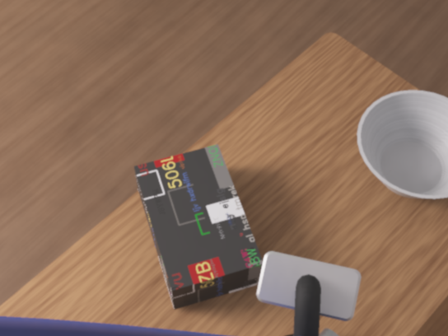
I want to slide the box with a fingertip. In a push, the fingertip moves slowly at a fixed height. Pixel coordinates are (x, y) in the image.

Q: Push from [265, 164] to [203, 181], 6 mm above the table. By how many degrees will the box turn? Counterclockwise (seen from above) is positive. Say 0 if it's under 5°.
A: 28
